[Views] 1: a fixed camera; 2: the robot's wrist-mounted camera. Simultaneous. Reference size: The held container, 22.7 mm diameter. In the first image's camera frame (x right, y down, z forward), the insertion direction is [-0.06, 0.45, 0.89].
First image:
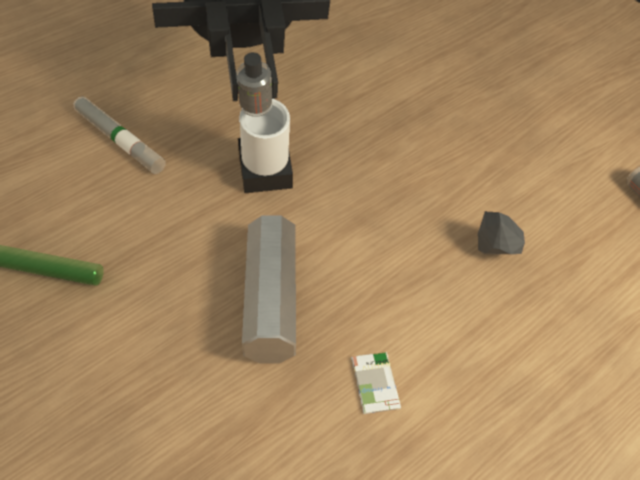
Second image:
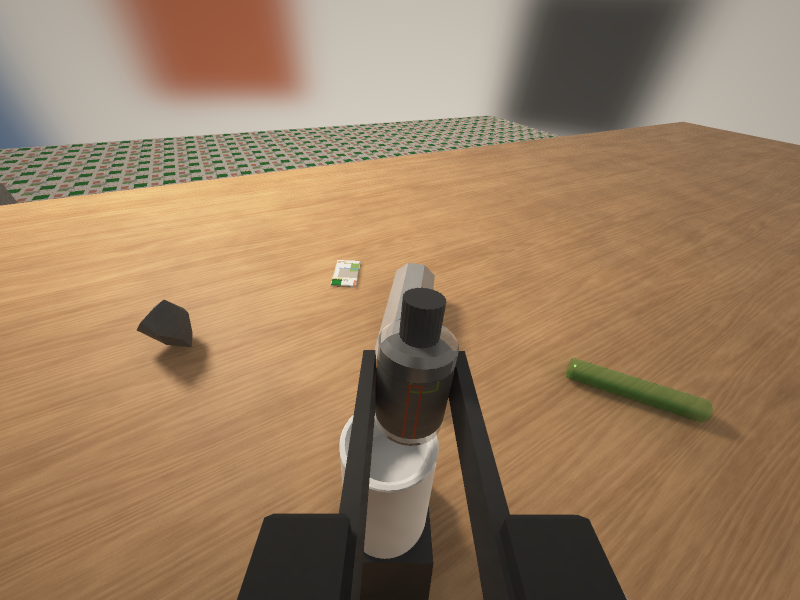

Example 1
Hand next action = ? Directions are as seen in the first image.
Shift the held container 6 mm right. Then slide it straight in.
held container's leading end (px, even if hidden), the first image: [256, 105]
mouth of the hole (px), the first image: [264, 117]
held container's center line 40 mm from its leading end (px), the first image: [253, 66]
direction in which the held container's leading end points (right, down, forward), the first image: [-0.03, 0.44, 0.90]
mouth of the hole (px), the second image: [389, 439]
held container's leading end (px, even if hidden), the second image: [407, 418]
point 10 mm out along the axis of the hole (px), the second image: [390, 421]
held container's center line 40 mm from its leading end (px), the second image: [421, 319]
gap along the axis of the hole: 13 mm
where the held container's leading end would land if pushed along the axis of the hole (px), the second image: [405, 442]
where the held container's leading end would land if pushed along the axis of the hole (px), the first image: [256, 116]
